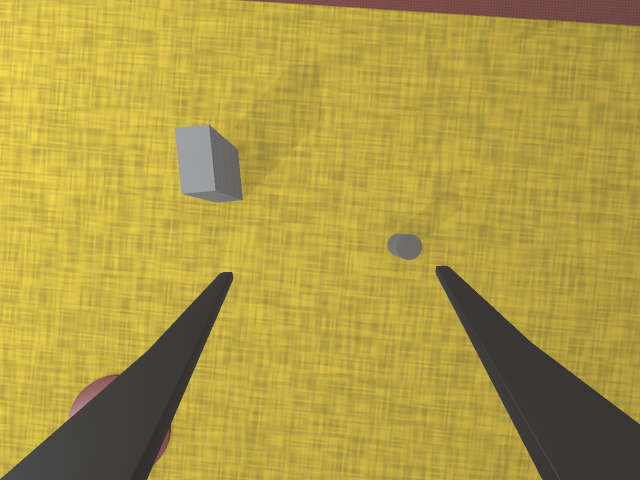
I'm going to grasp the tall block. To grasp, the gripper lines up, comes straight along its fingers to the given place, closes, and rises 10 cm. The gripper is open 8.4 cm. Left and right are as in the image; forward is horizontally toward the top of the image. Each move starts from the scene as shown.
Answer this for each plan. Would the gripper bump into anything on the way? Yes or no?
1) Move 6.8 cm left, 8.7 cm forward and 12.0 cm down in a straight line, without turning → Yes
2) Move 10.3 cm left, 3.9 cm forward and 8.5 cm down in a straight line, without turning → No
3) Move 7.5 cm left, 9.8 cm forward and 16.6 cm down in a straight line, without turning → Yes
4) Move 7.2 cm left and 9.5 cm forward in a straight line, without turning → No
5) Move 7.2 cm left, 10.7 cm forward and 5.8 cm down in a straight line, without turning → No
